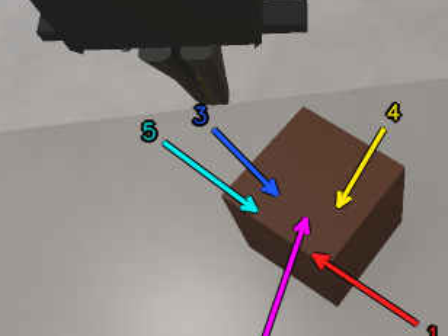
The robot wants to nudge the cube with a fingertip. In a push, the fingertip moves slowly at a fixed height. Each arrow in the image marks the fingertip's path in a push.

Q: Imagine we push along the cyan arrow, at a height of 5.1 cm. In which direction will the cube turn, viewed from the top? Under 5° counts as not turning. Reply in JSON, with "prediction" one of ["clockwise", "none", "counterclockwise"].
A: {"prediction": "counterclockwise"}
